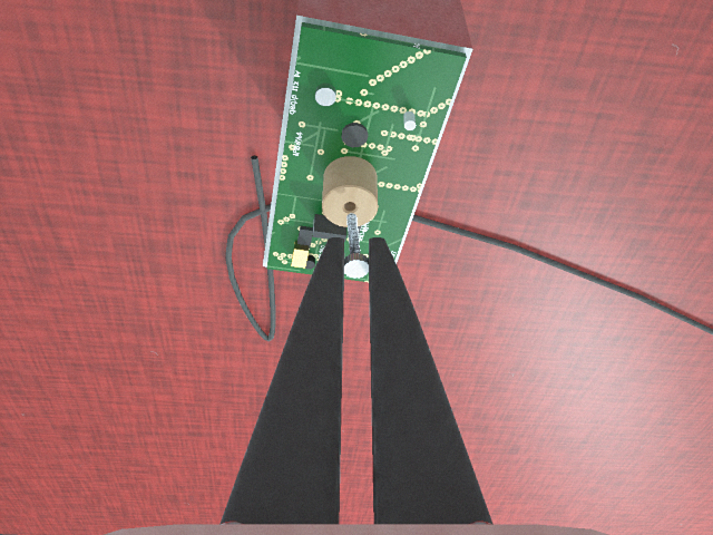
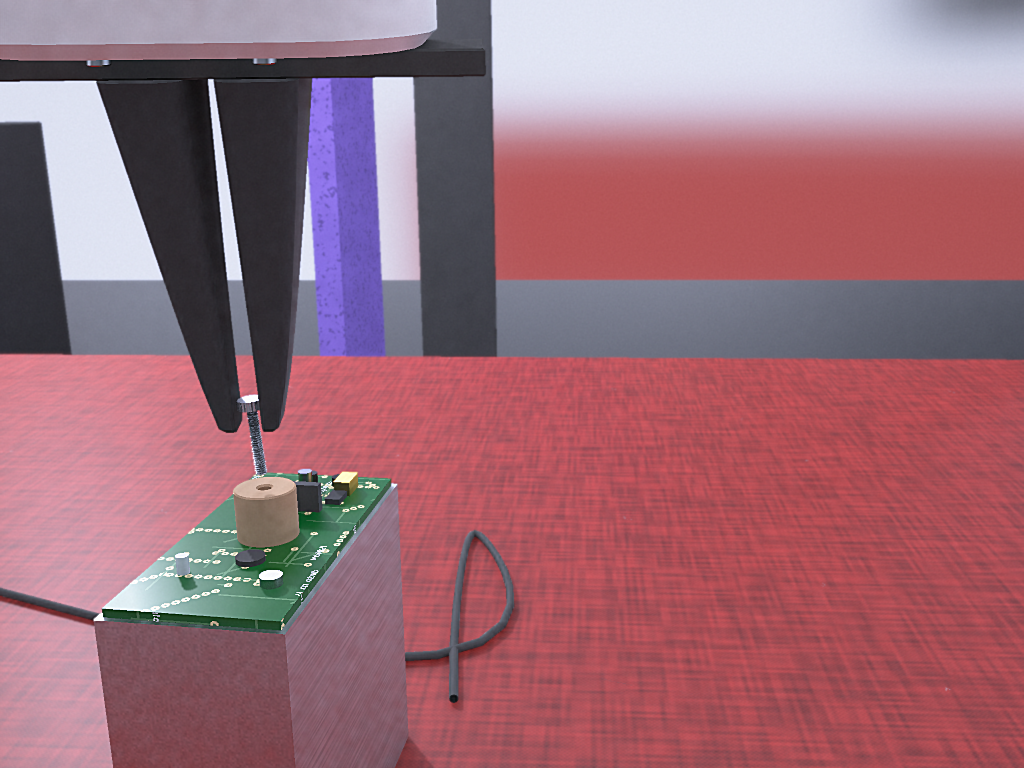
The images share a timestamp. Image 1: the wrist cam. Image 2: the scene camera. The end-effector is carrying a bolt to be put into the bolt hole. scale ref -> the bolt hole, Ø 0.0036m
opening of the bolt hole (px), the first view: (349, 207)
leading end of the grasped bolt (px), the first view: (351, 216)
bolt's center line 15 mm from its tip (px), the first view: (355, 253)
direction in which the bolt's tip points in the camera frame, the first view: [-0.07, -0.73, 0.68]
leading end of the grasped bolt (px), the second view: (261, 473)
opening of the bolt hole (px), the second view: (264, 487)
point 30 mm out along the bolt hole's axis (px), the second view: (255, 379)
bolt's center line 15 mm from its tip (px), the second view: (253, 420)
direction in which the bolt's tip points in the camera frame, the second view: [0.08, 0.96, 0.27]
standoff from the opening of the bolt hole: 4 mm
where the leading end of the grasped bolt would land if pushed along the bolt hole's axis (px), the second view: (262, 487)
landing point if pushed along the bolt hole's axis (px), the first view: (351, 207)
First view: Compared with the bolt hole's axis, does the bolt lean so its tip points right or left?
left
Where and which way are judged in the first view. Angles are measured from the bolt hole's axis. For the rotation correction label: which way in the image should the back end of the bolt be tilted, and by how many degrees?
Left, 4°
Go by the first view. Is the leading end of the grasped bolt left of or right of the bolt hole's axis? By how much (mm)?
1 mm right
